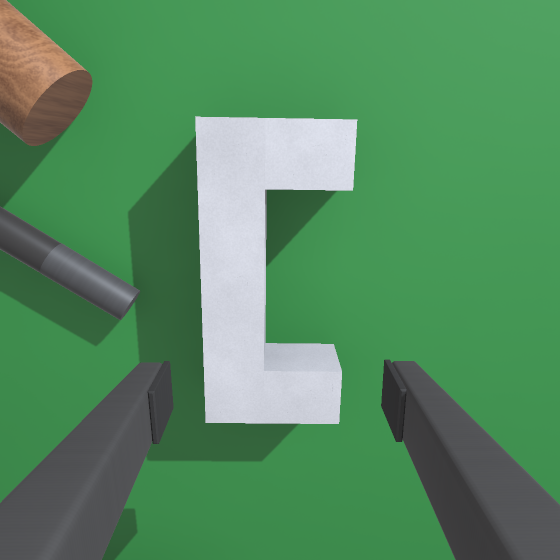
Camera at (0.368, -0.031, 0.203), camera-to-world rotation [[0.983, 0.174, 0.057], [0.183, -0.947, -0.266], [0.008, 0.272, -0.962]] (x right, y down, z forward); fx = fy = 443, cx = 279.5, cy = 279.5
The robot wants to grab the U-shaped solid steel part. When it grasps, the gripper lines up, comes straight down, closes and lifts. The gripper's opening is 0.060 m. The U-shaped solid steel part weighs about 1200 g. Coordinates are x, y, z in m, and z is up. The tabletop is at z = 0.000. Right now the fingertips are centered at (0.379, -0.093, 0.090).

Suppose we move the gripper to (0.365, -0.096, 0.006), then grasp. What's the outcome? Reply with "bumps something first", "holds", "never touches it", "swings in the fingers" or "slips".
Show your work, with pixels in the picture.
Open fingertips: (180, 294) and (309, 293)
Their height above the table: 0.006 m
Way in: clear.
The fingers overlap it by 0.024 m from their tips.
Width at the pads: 0.025 m
Once gripped, the pads press on it head-on.
Weight: about 1200 g
Center of mass: (259, 275), 0.015 m horizontally from the middle of where it's gripped
The pads can hold that.
Answer: holds

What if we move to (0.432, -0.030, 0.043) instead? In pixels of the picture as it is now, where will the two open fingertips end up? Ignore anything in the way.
(369, 185) and (537, 184)

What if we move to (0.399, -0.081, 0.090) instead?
(248, 357) and (461, 356)

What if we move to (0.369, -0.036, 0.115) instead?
(127, 182) and (433, 181)

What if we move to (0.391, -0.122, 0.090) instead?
(198, 473) and (396, 472)

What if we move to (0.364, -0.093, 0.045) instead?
(158, 319) and (316, 318)

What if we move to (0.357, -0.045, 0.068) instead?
(134, 194) and (334, 193)

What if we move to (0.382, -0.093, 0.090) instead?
(183, 386) and (393, 384)
